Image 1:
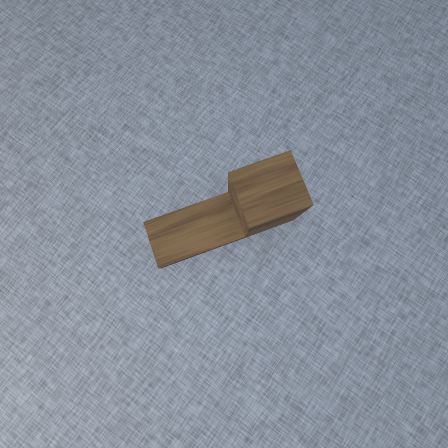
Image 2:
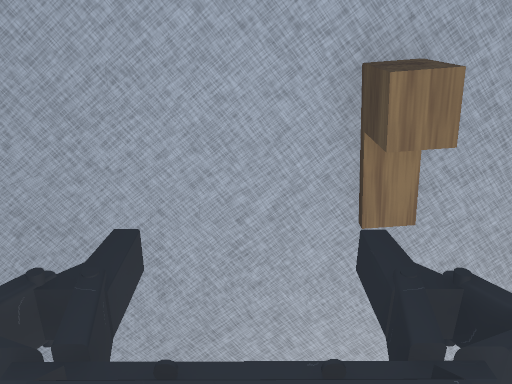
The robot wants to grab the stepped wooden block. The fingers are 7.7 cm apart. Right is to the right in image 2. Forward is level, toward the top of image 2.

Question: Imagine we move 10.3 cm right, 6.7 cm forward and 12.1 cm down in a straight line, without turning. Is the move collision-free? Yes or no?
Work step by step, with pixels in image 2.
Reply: Path of the gripper's tip: (250, 250) to (430, 40)
Height above the table: 19.3 cm to 7.2 cm
Nothing is in the way.
Answer: Yes
